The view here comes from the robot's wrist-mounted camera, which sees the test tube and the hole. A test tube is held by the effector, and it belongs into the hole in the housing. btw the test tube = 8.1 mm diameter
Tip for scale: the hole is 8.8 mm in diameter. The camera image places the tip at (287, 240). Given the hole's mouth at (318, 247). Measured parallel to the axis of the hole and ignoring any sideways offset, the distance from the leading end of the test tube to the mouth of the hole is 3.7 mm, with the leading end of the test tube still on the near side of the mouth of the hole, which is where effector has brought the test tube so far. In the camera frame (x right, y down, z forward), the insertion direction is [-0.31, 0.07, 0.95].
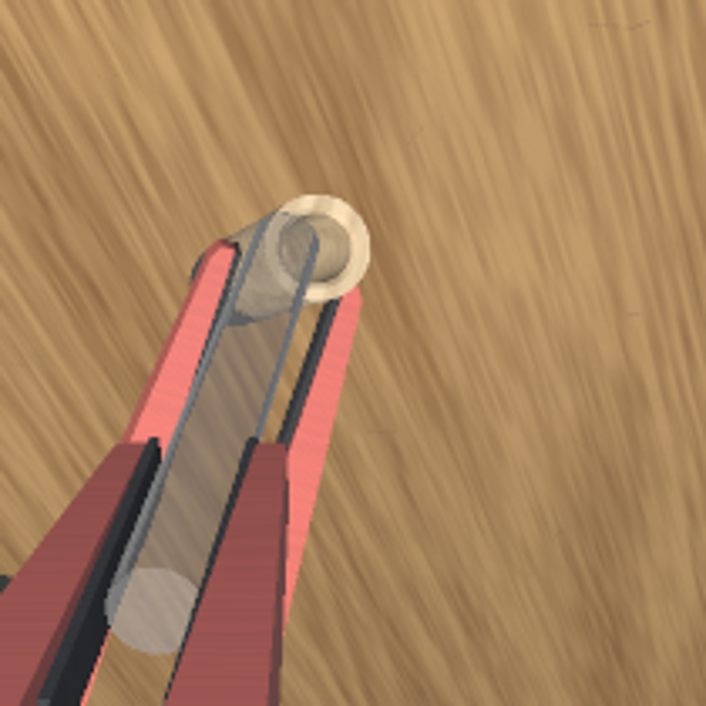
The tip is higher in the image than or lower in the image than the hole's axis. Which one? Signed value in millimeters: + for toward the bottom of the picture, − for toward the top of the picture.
0
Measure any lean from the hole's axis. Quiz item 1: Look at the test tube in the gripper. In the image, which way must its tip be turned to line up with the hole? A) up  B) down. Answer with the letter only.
B
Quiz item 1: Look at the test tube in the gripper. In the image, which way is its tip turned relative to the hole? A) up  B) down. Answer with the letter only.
A
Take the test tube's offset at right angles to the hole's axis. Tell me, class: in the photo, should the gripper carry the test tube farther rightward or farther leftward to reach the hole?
It should carry it farther rightward.
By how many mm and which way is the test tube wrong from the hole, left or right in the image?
5 mm left
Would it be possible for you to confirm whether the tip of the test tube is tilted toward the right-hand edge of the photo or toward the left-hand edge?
It is tilted toward the right-hand edge.
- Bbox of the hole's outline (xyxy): [283, 212, 352, 282]
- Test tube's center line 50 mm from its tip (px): (224, 417)
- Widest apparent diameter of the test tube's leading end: 60 px
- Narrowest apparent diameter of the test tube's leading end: 55 px
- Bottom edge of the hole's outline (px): (317, 282)
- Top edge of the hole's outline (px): (318, 212)
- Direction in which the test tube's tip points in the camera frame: [0.00, -0.36, 0.93]
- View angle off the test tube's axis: 21.5°
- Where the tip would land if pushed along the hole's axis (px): (281, 243)
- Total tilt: 30.9°
